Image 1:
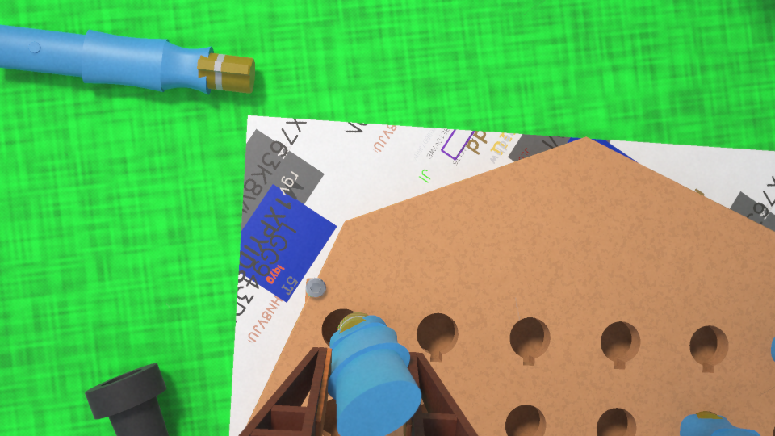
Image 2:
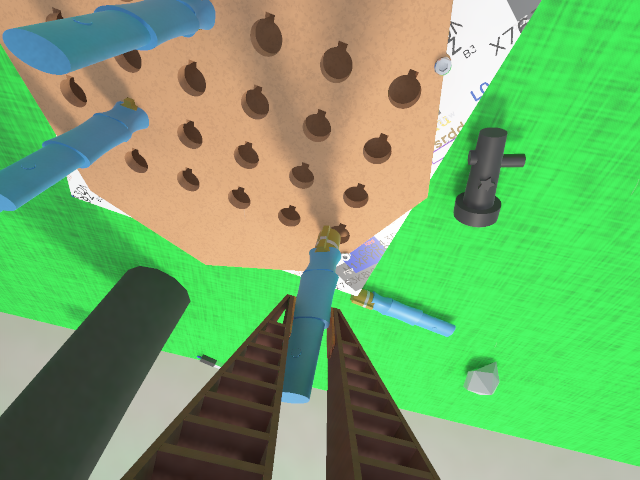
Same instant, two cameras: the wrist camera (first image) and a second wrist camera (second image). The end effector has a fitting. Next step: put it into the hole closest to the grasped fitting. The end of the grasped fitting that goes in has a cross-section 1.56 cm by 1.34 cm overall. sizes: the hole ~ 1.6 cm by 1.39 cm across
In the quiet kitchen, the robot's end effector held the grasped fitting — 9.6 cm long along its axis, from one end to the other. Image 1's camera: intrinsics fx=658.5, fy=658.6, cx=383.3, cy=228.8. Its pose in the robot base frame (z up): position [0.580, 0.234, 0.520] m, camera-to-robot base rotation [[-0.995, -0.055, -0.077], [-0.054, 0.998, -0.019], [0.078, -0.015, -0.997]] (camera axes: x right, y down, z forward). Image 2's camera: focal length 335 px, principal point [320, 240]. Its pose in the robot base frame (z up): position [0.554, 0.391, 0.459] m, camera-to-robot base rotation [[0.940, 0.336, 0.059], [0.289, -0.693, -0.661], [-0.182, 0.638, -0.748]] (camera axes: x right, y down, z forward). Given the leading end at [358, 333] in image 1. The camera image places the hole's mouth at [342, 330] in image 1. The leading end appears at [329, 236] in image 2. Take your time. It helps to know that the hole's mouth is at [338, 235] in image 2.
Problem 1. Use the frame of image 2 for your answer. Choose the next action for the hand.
Turn the fitting 30° clockwise, as seen from its tail end. Shift the fitting 4.7 mm right and 0.9 mm away from the camera. Then slide it straight in.
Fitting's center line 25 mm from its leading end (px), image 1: [361, 345]
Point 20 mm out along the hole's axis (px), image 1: [344, 339]
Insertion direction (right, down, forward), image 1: [-0.08, 0.01, 1.00]
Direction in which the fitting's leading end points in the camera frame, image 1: [-0.08, 0.01, 1.00]
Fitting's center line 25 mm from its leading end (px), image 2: [322, 266]
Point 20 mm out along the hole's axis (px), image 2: [333, 257]
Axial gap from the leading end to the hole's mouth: 4.3 mm
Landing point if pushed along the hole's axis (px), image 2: [330, 232]
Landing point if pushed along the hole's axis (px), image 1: [357, 331]
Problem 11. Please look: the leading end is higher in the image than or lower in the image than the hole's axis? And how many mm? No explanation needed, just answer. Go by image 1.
0.5 mm lower
